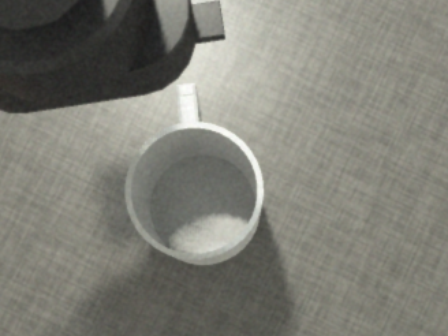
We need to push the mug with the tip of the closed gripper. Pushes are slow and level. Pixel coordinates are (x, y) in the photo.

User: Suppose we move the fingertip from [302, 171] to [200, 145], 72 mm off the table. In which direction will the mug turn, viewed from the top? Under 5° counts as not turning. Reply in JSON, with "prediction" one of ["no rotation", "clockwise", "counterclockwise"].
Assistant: {"prediction": "counterclockwise"}
